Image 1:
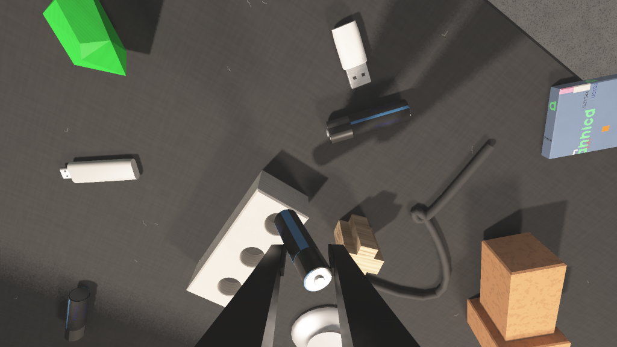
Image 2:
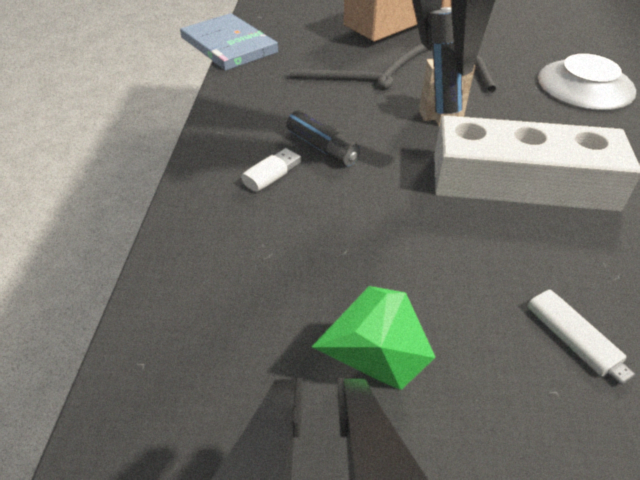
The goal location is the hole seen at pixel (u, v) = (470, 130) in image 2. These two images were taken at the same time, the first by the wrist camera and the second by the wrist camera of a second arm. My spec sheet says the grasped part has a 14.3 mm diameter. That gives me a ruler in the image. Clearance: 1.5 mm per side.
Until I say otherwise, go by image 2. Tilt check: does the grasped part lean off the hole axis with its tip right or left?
right
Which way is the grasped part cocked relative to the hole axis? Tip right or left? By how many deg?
13 deg right
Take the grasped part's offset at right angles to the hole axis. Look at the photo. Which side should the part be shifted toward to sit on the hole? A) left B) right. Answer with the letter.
B
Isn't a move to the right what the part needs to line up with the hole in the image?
Yes
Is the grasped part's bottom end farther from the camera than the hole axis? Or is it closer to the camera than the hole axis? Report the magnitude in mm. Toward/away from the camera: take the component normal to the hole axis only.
4.6 mm closer
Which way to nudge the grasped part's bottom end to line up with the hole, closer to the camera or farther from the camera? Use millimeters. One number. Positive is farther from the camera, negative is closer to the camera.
4.6
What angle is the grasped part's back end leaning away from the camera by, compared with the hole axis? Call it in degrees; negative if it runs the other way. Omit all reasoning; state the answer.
14
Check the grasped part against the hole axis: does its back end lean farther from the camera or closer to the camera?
farther
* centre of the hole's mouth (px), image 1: [277, 224]
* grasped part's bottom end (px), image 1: [285, 219]
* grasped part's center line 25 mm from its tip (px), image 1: [300, 245]
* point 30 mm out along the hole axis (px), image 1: [274, 256]
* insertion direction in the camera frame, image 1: [-0.03, -0.42, 0.91]
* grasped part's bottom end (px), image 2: [448, 110]
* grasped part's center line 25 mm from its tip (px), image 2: [447, 62]
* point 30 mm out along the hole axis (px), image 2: [481, 81]
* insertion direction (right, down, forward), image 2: [-0.01, 0.71, 0.71]
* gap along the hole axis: 12.9 mm
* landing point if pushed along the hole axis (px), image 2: [444, 131]
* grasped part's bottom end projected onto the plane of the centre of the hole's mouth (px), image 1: [286, 207]
